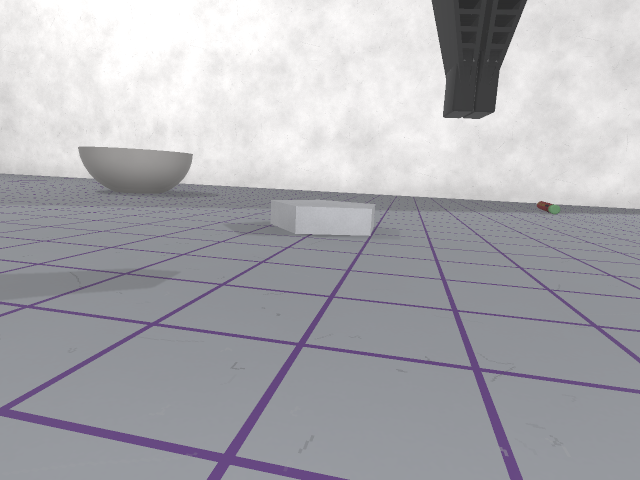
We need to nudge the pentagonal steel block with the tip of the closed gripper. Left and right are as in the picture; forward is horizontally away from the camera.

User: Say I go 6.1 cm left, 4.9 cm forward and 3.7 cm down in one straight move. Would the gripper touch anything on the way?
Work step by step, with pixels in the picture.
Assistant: Path of the gripper's tip: (467, 115) to (311, 196)
Height above the table: 5.7 cm to 2.0 cm
Nothing is in the way.
Answer: No.
